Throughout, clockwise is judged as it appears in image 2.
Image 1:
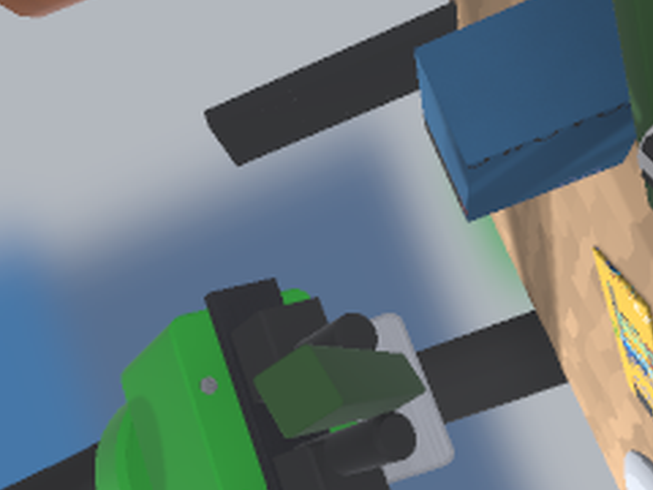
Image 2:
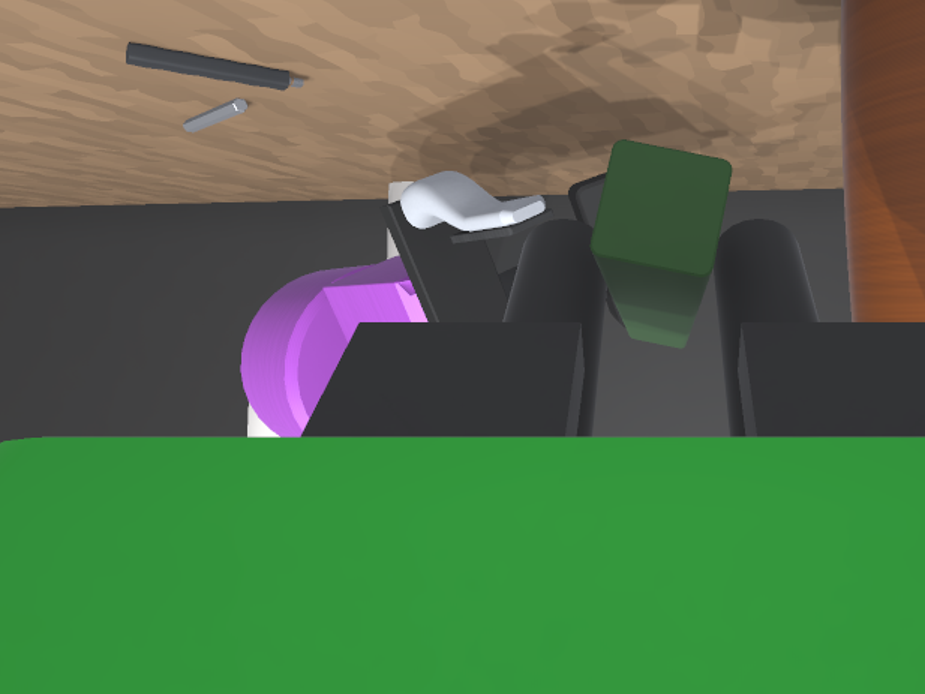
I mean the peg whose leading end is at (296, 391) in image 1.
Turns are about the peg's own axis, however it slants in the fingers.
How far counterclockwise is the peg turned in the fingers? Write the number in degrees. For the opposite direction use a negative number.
-11.7

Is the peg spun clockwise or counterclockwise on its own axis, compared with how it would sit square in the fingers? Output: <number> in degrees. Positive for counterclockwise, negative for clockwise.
-11.7
